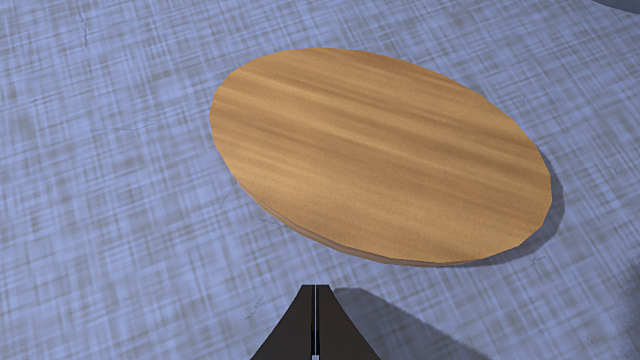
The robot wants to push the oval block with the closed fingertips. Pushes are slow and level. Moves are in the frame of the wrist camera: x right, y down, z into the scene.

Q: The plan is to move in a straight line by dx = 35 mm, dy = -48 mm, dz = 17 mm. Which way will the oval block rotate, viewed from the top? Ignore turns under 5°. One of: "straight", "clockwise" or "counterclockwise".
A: counterclockwise

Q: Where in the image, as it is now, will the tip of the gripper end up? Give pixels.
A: [412, 151]
